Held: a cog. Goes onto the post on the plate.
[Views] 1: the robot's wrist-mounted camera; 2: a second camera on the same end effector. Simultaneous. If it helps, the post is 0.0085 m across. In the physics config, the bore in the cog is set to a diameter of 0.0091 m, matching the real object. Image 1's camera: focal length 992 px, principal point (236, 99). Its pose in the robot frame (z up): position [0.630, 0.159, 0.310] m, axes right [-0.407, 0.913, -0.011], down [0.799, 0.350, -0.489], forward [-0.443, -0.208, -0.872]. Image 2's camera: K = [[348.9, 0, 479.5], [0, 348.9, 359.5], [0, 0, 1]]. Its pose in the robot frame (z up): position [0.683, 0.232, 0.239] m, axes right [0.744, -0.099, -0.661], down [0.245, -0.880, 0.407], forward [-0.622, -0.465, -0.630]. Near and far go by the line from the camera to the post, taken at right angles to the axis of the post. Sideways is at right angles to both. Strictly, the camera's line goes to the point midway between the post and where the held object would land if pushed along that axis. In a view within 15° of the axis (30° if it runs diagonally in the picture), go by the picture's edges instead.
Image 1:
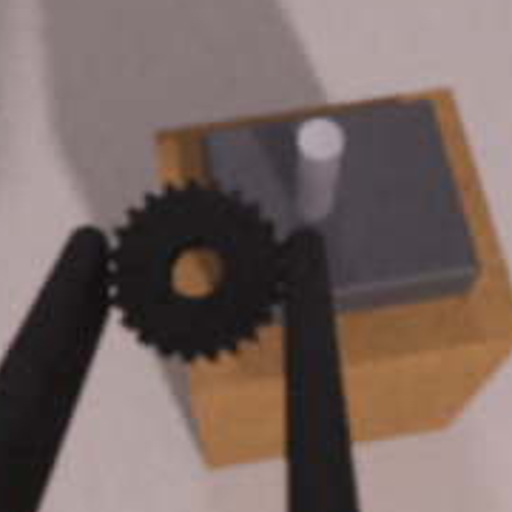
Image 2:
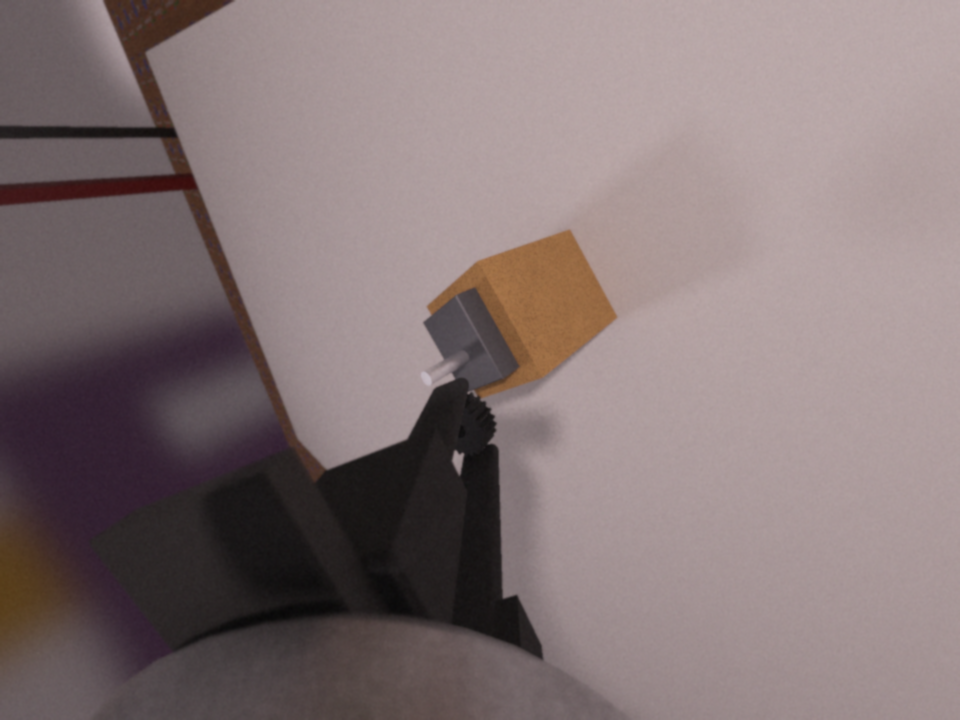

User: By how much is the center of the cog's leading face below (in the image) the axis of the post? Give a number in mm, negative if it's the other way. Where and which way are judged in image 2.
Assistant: 28.8
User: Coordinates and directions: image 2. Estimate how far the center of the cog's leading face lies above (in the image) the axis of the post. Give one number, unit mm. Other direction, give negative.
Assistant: -28.8
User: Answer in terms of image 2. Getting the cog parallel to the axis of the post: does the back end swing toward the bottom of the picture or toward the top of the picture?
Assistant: Up
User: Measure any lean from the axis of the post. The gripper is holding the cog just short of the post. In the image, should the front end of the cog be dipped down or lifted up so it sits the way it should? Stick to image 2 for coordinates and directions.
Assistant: down
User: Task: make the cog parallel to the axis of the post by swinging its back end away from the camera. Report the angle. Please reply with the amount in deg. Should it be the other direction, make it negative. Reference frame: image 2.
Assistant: 11
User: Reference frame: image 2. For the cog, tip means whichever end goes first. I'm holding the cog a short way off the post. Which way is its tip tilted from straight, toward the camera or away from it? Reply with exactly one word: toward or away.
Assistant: away
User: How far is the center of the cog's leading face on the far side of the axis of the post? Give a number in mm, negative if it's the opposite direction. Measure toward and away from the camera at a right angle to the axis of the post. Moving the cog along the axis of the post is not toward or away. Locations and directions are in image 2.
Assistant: -21.0
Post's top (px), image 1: (320, 139)
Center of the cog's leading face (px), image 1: (199, 276)
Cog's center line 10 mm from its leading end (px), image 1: (195, 268)
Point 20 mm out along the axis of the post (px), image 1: (327, 86)
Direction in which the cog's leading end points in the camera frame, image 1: [0.04, 0.30, 0.95]
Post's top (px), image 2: (426, 378)
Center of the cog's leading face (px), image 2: (470, 416)
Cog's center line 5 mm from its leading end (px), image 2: (464, 422)
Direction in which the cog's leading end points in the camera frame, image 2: [0.50, -0.39, 0.77]
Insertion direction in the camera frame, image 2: [0.66, -0.41, 0.63]
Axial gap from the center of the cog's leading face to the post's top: 3.2 mm
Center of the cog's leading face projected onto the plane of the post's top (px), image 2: (474, 413)
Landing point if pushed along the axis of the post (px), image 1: (200, 282)
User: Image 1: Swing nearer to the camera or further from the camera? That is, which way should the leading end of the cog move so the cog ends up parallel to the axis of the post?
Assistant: Nearer
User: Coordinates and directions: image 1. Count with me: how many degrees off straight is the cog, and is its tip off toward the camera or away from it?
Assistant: 12 degrees, away from the camera.
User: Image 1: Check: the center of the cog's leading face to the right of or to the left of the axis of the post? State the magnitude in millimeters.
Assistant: Left, 20.9 mm
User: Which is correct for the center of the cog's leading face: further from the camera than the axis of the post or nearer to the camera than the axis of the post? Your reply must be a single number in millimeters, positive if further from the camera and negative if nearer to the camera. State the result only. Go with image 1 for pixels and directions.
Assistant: -28.8
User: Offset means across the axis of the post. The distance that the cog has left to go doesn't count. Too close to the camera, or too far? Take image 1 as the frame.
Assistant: Too close.
